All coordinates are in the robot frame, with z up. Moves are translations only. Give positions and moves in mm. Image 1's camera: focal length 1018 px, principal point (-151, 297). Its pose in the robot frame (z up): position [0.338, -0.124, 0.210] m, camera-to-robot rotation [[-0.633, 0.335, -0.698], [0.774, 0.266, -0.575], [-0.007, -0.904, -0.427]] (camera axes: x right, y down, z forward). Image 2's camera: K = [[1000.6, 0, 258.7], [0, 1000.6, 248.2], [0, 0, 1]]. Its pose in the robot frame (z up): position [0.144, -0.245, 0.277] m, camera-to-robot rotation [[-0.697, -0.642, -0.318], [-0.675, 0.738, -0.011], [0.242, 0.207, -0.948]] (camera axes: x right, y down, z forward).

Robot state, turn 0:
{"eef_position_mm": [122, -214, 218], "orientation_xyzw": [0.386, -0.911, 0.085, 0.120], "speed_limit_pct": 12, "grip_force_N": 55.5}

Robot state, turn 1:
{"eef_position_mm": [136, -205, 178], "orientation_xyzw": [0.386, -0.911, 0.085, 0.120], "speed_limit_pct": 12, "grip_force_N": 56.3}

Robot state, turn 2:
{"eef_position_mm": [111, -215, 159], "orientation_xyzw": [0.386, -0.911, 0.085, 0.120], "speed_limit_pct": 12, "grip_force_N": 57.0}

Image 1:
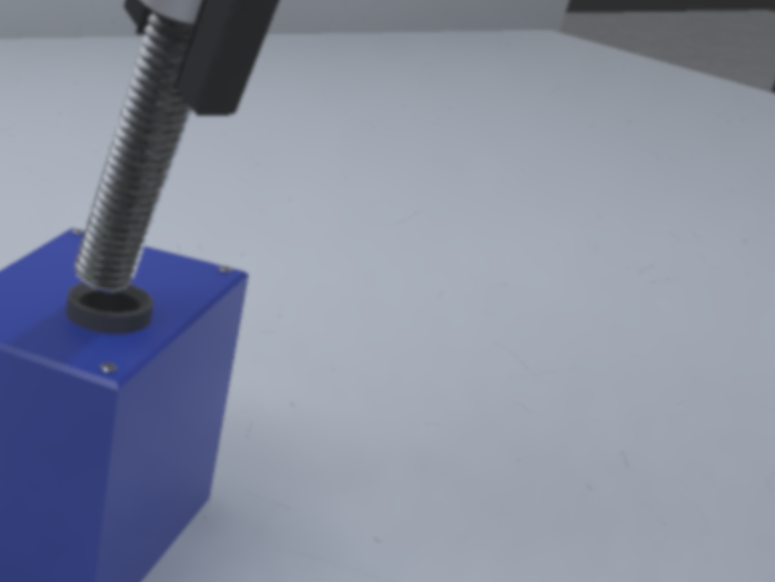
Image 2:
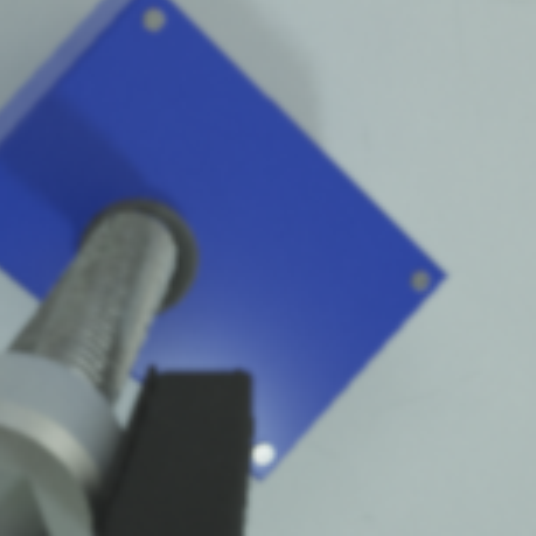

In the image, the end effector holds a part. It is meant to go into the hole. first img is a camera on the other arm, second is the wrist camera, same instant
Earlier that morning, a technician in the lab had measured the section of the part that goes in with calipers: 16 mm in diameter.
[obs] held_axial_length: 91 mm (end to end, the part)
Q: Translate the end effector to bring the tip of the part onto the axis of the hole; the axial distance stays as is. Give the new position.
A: [107, -214, 159]
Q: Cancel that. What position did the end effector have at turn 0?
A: [122, -214, 218]
